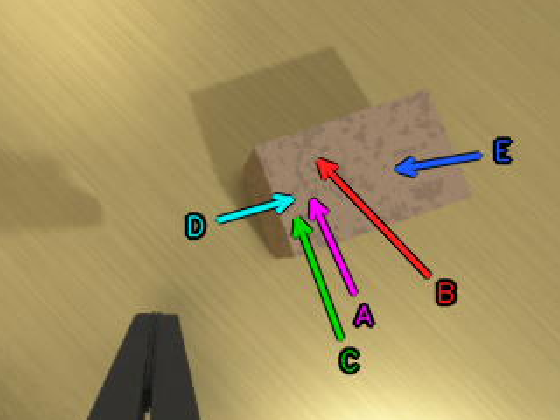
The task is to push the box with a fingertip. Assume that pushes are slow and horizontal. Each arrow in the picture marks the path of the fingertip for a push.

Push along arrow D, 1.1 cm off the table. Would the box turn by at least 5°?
No

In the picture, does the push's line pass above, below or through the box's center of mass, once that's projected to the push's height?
Through it

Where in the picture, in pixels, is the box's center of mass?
(344, 181)

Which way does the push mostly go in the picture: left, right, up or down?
right

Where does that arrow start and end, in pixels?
From (219, 220) to (290, 199)
